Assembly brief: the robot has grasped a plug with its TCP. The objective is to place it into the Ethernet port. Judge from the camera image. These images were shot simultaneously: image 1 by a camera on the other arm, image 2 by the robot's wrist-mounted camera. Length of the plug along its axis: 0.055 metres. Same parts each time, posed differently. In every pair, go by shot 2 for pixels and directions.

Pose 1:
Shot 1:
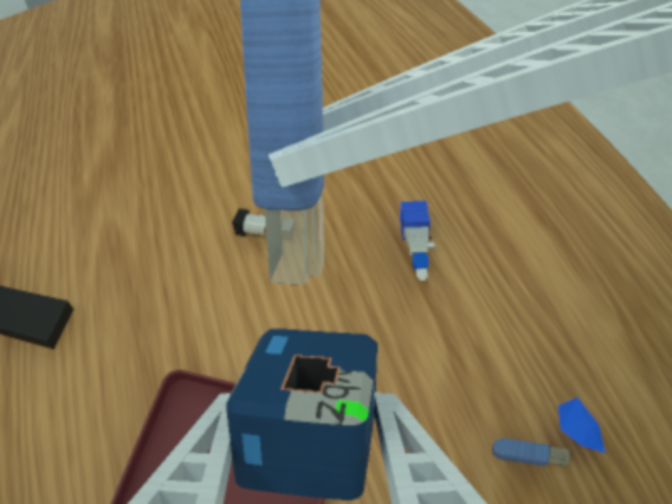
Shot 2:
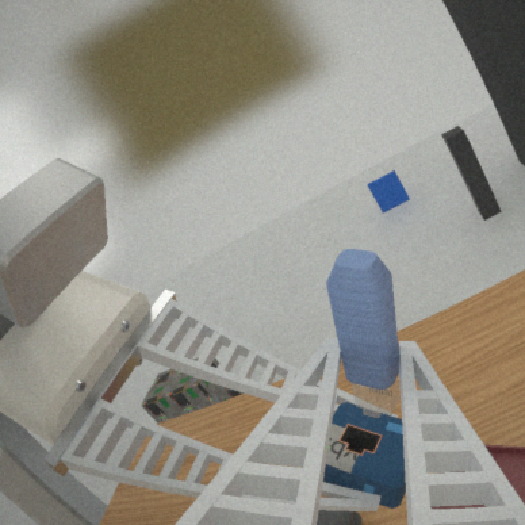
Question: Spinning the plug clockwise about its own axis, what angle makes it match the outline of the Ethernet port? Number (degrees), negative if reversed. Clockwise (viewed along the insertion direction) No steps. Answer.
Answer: 0

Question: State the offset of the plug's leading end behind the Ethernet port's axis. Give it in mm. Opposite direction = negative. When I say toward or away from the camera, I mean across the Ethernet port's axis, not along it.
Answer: +1.2

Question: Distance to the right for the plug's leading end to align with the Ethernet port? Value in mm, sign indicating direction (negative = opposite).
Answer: -5.3

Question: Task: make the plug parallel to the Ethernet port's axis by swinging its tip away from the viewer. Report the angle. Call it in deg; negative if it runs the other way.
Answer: +2

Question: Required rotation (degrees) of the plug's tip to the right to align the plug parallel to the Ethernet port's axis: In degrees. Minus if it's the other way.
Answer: -6
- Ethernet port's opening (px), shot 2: [360, 438]
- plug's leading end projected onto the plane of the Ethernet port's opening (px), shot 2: [376, 435]

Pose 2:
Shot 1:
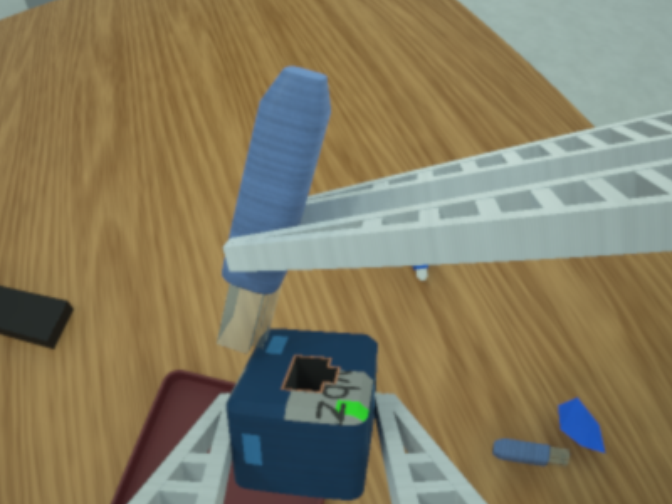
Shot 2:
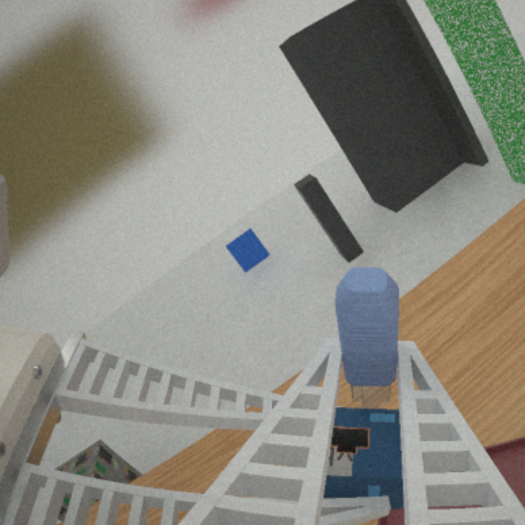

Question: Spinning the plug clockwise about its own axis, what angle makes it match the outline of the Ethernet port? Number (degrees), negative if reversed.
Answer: 0

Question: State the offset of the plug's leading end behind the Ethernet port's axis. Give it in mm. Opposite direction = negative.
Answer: +15.2

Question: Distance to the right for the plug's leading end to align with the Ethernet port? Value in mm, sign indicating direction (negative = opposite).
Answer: -7.0

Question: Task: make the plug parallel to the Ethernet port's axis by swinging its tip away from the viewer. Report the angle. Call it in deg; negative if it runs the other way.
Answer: -16

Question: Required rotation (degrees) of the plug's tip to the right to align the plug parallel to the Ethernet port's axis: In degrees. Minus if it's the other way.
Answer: -3
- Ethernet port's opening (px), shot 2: [347, 437]
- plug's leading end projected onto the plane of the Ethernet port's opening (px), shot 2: [371, 400]

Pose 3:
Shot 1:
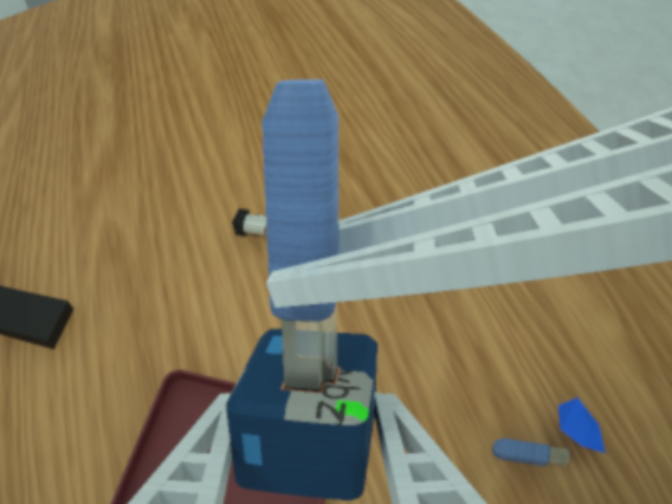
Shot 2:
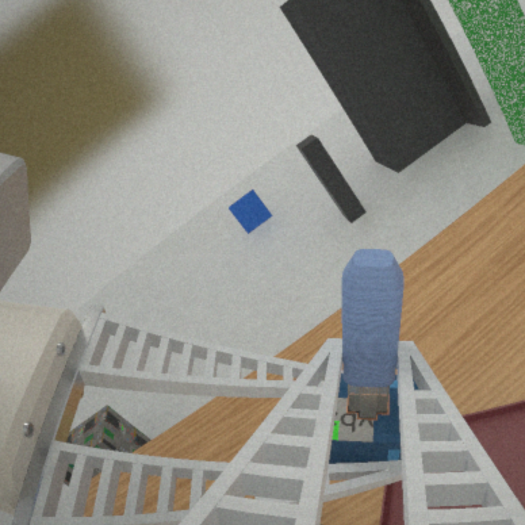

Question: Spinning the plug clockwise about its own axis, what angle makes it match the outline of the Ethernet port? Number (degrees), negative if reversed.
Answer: 0

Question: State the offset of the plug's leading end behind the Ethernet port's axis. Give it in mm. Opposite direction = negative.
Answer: 0.0

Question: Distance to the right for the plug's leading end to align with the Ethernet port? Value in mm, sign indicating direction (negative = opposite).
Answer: 0.0

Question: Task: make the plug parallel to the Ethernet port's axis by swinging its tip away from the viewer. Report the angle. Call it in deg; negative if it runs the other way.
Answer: 0

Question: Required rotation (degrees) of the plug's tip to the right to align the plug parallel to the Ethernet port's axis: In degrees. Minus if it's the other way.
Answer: 0
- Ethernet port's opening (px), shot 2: [367, 403]
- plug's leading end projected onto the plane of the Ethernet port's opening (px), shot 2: [367, 403]
